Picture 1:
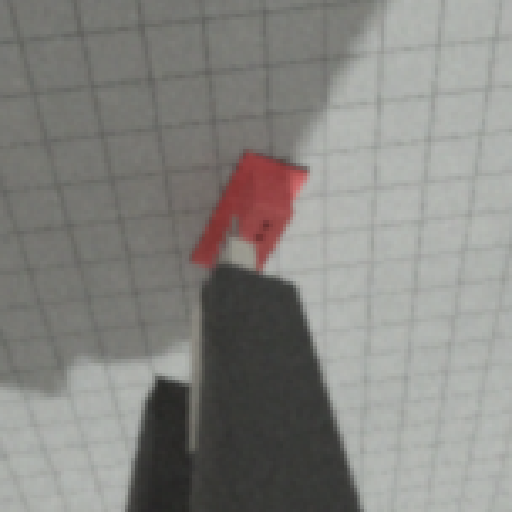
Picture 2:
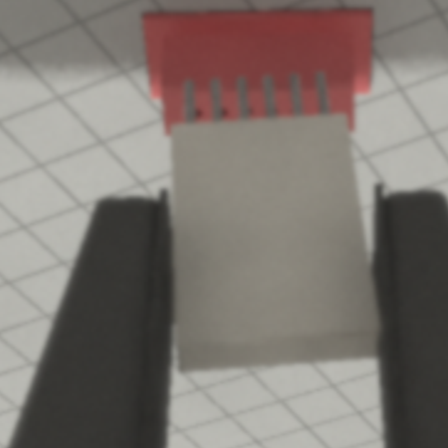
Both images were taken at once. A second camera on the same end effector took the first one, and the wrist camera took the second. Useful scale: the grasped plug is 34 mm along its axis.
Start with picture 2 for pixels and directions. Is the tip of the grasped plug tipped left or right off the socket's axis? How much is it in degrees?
left, 4°

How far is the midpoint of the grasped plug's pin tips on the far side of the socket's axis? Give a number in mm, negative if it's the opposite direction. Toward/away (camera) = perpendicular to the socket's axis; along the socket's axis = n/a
-4.8

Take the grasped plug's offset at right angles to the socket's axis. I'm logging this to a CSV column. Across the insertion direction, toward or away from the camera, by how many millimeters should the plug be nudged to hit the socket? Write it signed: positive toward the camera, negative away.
-4.8

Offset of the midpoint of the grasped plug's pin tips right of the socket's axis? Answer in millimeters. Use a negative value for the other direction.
-0.4

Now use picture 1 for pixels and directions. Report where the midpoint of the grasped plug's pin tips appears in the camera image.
(219,250)

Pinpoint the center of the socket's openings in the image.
(249,255)

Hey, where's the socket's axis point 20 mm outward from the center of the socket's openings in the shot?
(253,350)

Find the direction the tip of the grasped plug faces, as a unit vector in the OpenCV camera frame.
[-0.05, -0.64, 0.77]

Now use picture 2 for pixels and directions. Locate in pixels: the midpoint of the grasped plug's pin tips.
(254,79)

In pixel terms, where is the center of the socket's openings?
(258,112)

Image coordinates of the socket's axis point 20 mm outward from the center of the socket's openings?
(258,261)

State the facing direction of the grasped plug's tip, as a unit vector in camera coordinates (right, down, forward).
[-0.09, -0.68, 0.73]

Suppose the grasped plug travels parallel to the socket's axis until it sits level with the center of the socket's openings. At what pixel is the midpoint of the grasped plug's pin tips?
(254,75)

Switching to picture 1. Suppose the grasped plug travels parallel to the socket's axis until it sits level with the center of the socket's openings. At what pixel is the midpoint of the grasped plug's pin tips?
(219,248)
